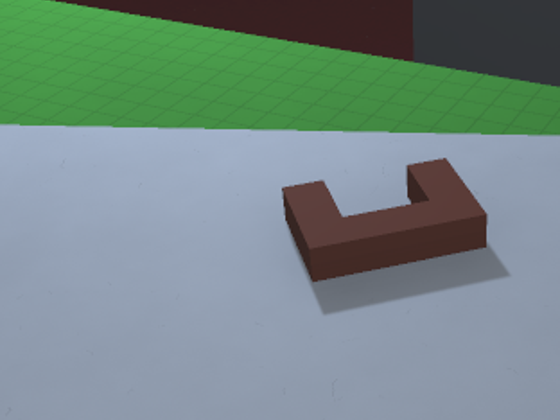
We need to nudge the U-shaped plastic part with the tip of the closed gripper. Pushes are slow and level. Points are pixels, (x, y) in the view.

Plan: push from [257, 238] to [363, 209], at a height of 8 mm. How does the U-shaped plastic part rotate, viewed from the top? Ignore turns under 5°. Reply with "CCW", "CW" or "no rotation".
CW
